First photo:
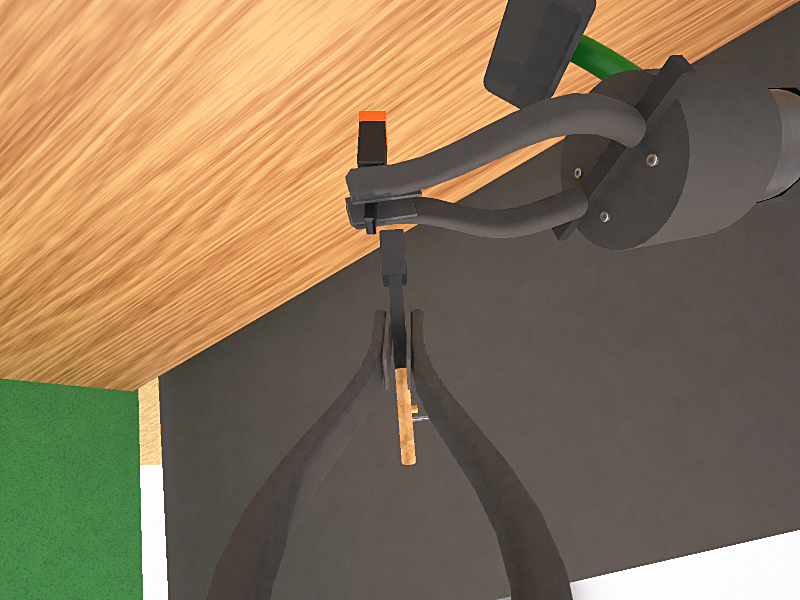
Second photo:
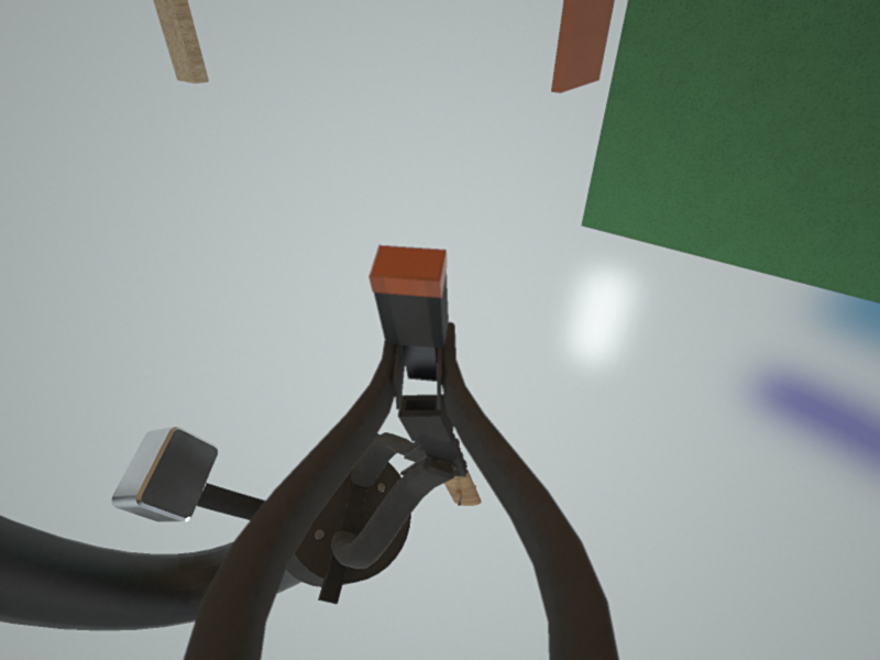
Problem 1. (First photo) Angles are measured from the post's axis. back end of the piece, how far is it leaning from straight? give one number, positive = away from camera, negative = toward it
+12°
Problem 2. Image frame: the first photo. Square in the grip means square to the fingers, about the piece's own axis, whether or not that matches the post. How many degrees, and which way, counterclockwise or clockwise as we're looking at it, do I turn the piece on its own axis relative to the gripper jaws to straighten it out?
3 degrees counterclockwise
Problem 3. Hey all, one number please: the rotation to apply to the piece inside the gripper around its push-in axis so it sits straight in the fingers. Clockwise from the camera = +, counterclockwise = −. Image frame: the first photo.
-3°
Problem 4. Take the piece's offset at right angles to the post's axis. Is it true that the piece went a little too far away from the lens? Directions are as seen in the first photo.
No
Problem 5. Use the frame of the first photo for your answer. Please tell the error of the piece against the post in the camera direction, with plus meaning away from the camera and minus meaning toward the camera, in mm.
-0.7 mm
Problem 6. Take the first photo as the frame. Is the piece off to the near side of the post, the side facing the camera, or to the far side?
near
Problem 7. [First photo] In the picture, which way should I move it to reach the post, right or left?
left
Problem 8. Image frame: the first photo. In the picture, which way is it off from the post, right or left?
right
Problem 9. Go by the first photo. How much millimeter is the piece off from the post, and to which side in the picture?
7.9 mm to the right
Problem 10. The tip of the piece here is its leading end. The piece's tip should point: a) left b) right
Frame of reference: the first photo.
b
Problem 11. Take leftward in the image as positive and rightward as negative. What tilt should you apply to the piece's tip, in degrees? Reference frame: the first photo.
-5°
